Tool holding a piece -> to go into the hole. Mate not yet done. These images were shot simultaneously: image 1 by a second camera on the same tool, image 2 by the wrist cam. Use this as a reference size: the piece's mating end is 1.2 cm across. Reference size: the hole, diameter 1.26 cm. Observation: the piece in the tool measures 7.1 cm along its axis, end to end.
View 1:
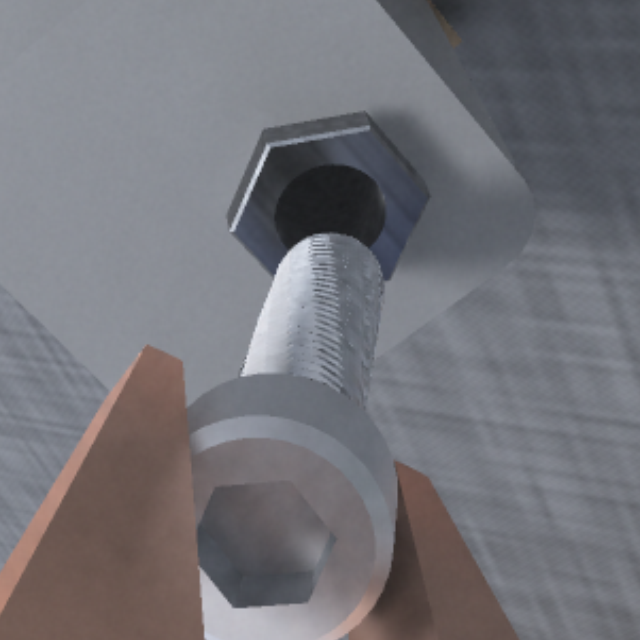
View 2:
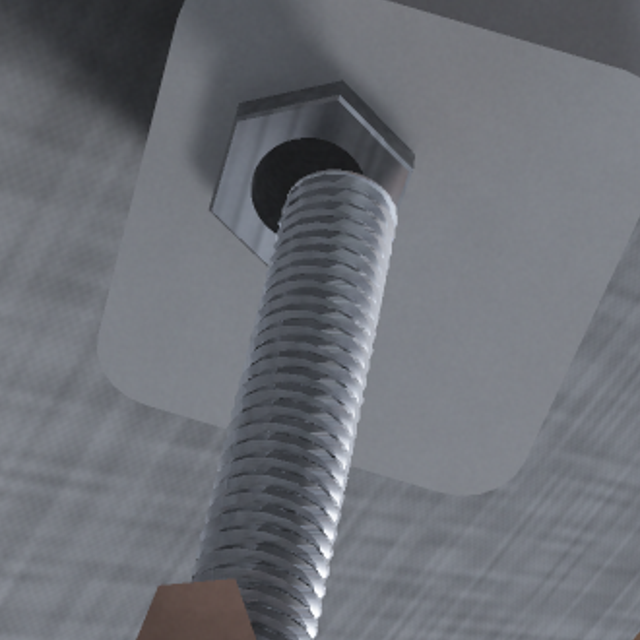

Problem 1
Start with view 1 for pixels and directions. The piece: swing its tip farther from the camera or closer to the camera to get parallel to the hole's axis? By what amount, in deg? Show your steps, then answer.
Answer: Tip at (330, 283)
50 mm back along its center line: (288, 442)
If it were straight, that would be at (413, 570)
The difference has a component of 138.0 px closer to the camera
At about 9.74 px/mm, that's 138.0 / 9.74 = 14.2 mm
Its back end leans asin(14.2 / 50) = 16° that way, so its tip points farther from the camera
Answer: closer, 16 degrees

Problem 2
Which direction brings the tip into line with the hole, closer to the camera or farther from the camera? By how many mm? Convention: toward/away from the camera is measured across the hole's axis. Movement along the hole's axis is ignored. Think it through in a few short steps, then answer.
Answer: View 1: tip at (330, 283), hole at (330, 215)
View 2: tip at (341, 209), hole at (308, 192)
Let g be the gap along the axis, d the offset away from view 1's camera, and s the offset to the right in view 1
s ≈ -2.1 mm
In view 1 it looks 7.1 mm out along the axis: 0.47 g + 0.88 d + 0.01 s = 7.1
In view 2 it looks 1.0 mm out along the axis: 0.44 g - 0.8 d - 0.41 s = 1.0
Solving: g = 7.6 mm, d = 4.0 mm
Answer: closer, 4.0 mm

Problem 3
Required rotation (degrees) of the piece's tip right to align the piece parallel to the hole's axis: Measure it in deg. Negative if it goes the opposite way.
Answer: -8
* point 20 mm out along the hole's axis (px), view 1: (357, 303)
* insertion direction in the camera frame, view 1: [-0.07, -0.44, 0.89]
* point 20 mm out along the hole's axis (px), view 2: (288, 279)
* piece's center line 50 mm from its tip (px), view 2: (251, 612)
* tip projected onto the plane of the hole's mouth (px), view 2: (347, 177)
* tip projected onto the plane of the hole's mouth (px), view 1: (321, 250)

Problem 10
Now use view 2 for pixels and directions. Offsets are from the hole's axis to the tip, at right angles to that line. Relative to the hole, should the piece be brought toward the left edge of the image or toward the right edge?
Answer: It should be brought toward the left edge.

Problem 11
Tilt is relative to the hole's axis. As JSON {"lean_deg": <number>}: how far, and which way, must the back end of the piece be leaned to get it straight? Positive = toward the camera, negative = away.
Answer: {"lean_deg": 18}

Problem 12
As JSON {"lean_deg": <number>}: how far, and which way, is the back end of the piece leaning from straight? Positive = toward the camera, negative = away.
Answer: {"lean_deg": -18}
